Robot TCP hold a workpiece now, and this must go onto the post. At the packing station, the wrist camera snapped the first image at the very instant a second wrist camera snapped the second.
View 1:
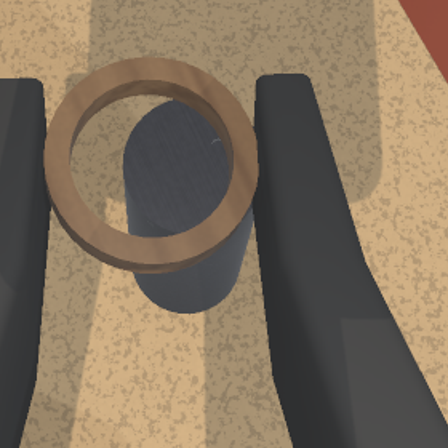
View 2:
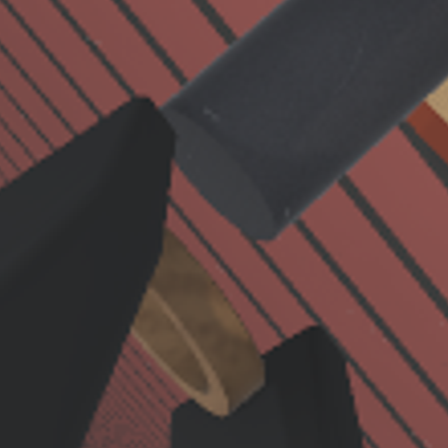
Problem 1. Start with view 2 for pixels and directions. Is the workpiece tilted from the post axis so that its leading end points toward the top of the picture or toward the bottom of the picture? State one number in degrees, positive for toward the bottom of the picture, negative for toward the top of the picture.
4
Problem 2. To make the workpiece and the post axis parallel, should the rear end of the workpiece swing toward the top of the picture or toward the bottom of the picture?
Down
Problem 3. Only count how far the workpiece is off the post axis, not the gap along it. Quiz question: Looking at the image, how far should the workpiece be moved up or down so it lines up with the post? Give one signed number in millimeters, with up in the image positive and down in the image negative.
+7 mm
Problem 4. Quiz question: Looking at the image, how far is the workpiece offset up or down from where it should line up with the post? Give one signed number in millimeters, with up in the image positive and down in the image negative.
-7 mm
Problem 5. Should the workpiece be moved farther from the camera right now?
Yes
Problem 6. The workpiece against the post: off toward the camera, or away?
toward the camera
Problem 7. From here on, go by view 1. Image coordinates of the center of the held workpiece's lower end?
[149, 169]
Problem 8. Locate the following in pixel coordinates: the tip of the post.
[194, 164]
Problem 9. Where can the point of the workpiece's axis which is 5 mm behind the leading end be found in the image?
[151, 156]
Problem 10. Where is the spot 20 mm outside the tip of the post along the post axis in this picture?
[199, 113]
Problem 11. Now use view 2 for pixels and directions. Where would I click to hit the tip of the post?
[214, 175]
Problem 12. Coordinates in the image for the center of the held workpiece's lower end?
[185, 290]
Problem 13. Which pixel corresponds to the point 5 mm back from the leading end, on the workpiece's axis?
[149, 319]
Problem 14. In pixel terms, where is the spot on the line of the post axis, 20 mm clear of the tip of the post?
[80, 295]
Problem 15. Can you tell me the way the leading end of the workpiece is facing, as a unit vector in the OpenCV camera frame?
[0.76, -0.60, 0.27]
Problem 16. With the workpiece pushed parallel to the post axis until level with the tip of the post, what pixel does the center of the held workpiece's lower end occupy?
[261, 220]
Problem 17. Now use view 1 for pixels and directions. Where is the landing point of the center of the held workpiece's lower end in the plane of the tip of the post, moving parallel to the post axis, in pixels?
[149, 195]
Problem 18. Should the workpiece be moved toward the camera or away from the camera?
away from the camera
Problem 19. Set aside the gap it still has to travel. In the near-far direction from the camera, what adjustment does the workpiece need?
Move it farther from the camera.
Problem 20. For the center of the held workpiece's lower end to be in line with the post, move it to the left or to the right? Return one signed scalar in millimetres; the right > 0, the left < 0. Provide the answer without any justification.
6
